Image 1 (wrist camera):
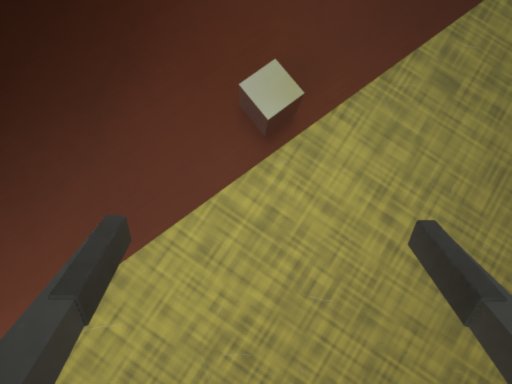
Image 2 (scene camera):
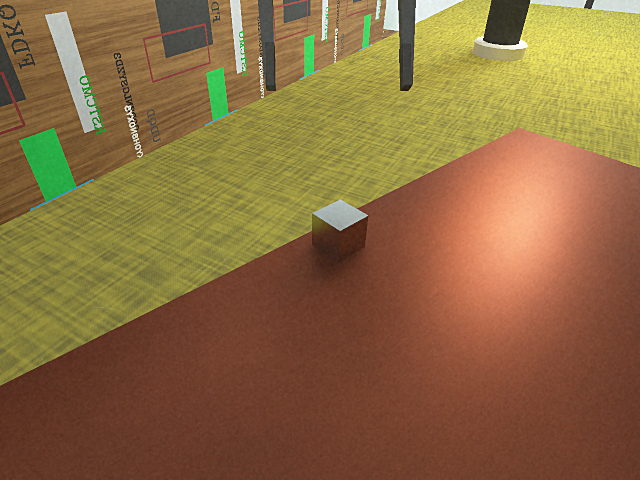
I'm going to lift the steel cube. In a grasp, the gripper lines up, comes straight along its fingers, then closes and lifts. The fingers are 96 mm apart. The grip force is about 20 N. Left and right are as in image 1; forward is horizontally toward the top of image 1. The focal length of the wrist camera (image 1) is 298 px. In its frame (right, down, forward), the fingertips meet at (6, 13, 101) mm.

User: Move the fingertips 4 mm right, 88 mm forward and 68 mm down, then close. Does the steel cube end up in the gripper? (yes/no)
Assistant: yes

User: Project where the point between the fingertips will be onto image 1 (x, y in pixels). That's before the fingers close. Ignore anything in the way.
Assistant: (268, 89)

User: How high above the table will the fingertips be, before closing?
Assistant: 18 mm

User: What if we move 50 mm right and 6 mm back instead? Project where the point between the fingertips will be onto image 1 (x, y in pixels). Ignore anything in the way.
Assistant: (417, 248)

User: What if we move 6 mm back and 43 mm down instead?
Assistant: (264, 245)

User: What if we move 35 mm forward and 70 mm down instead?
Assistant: (260, 174)

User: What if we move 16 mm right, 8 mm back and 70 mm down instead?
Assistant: (289, 249)

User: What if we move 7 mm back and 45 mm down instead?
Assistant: (264, 249)

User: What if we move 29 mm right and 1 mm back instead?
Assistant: (357, 232)
